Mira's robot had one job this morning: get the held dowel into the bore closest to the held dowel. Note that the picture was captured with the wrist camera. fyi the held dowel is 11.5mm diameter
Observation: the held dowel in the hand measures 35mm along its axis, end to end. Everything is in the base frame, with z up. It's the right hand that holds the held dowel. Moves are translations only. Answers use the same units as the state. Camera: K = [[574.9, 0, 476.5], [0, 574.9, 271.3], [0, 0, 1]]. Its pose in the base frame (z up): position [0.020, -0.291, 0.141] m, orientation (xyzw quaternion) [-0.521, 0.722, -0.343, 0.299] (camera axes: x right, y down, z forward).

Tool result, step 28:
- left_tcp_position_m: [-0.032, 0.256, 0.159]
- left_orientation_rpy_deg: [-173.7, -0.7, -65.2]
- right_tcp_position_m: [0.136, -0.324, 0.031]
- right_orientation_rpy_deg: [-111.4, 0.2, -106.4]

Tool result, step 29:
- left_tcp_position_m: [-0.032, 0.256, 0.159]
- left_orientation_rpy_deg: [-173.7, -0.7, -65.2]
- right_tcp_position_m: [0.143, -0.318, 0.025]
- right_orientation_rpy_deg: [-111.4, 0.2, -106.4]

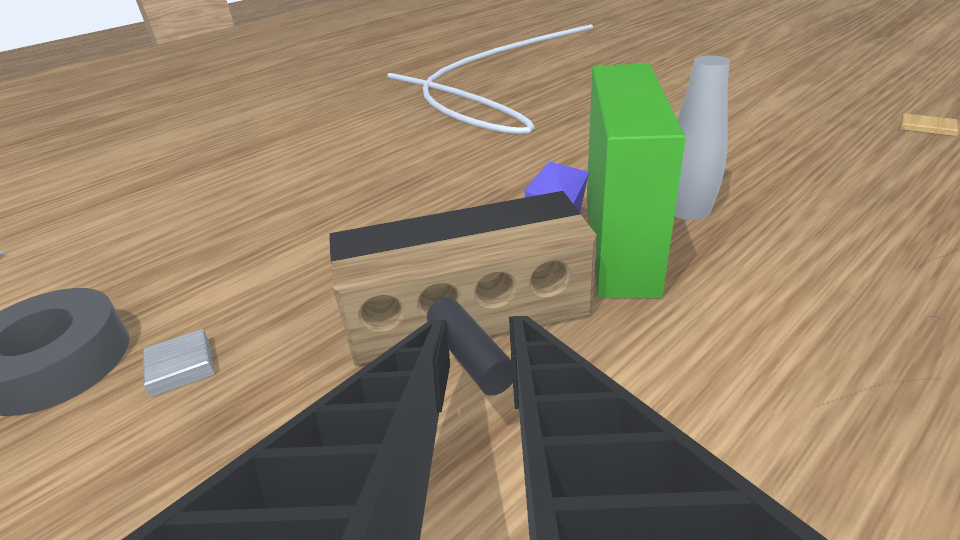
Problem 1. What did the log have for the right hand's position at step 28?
[0.136, -0.324, 0.031]
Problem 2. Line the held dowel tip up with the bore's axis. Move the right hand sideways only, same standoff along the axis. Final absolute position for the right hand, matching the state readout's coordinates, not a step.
[0.143, -0.318, 0.022]
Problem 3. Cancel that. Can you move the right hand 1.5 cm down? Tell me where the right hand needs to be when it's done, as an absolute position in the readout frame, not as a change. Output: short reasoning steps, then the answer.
Now at [0.143, -0.318, 0.025]
Move by [0.000, 0.000, -0.015]
x: 0.143 + 0.000 = 0.143
y: -0.318 + 0.000 = -0.318
z: 0.025 - 0.015 = 0.010
So: [0.143, -0.318, 0.010]
